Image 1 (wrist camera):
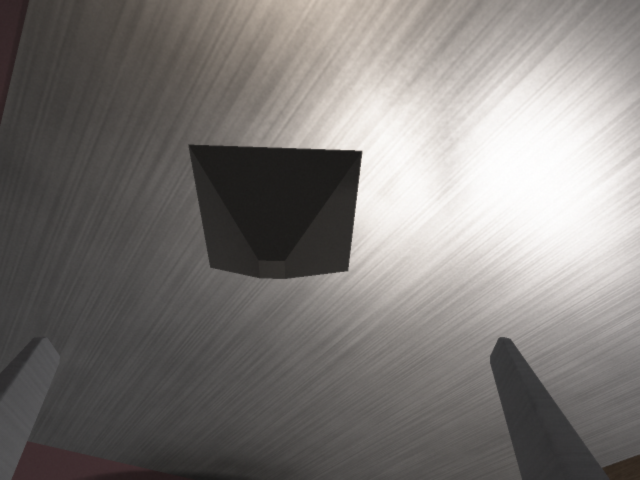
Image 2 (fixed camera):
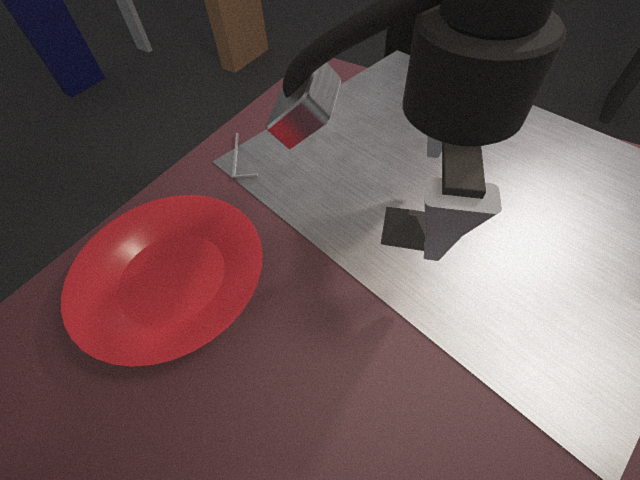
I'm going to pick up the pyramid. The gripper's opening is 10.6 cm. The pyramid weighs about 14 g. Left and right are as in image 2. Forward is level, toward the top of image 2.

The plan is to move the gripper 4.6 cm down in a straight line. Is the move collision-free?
No
